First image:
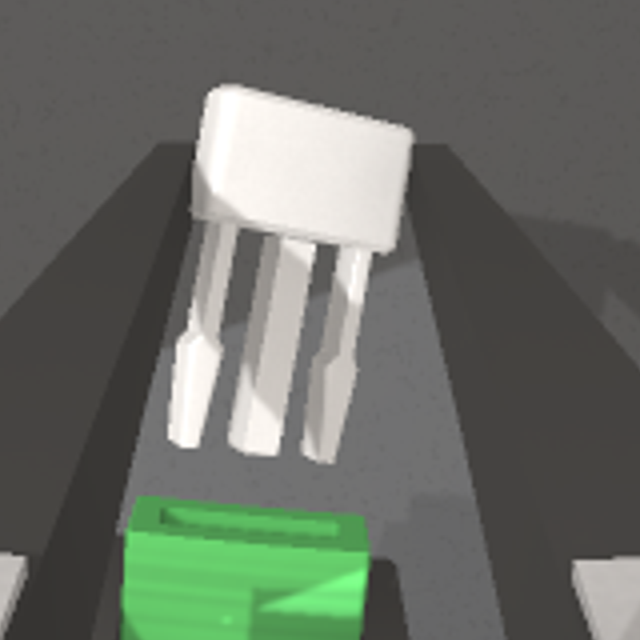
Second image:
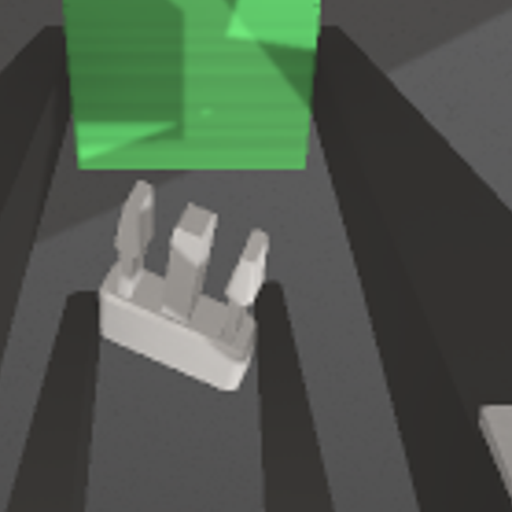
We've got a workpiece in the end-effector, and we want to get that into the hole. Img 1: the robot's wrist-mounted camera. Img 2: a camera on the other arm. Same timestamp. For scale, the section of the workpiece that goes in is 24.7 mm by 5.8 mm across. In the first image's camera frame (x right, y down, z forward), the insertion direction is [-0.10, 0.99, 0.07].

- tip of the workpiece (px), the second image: (195, 221)

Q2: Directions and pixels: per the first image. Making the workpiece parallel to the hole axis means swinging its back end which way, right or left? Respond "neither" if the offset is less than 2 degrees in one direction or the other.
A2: left
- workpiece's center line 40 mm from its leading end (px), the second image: (175, 332)
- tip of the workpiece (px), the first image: (251, 451)

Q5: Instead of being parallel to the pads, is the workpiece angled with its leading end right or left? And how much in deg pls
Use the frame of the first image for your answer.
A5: left, 10 degrees
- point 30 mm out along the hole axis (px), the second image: (191, 264)
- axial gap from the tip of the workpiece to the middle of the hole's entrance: 12.9 mm

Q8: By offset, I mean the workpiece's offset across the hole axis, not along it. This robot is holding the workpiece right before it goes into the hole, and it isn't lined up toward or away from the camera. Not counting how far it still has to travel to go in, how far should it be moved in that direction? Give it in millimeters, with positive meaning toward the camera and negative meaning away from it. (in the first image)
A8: -5.4 mm

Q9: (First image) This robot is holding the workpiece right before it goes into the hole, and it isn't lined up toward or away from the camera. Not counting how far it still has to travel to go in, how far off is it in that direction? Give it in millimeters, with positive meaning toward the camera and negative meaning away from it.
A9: +5.4 mm
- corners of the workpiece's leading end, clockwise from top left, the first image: (166, 437), (316, 454), (334, 463), (181, 446)
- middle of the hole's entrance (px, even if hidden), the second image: (191, 137)
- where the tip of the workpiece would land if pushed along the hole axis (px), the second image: (196, 163)
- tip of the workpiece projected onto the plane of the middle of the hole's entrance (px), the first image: (243, 538)
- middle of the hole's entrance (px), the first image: (250, 524)

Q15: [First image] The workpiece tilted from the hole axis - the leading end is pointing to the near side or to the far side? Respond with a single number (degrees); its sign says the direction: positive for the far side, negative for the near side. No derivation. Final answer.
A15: -10

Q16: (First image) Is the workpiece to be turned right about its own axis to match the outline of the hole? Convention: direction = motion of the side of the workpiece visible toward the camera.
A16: no

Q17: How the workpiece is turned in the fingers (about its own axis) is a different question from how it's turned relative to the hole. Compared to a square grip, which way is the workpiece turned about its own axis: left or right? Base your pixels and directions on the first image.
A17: right
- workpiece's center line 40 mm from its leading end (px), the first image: (305, 157)

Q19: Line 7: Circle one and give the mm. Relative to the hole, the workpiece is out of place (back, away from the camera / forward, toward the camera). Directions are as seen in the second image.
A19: Forward, toward the camera, 5.4 mm

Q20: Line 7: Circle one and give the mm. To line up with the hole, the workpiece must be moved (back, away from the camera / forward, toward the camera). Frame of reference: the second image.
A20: Back, away from the camera, 5.4 mm
